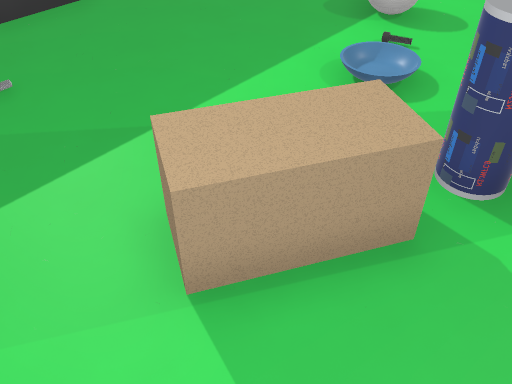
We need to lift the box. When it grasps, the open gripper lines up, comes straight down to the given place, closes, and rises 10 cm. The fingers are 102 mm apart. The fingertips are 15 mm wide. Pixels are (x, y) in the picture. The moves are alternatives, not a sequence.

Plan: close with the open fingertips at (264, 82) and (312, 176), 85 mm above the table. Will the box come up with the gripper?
No

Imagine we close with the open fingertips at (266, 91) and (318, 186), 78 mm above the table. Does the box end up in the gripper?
Yes.

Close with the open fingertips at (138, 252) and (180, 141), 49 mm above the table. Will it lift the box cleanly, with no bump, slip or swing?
No

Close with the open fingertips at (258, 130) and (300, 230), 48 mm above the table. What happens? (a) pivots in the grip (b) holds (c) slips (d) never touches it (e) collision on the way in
b

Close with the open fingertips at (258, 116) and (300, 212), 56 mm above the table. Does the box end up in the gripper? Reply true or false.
true

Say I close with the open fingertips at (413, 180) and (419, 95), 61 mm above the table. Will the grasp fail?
Yes

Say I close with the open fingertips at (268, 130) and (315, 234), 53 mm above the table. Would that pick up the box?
Yes.

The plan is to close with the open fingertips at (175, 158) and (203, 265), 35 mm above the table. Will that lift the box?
Yes.

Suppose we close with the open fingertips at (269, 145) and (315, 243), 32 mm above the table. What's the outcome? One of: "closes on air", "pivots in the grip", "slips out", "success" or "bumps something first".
success
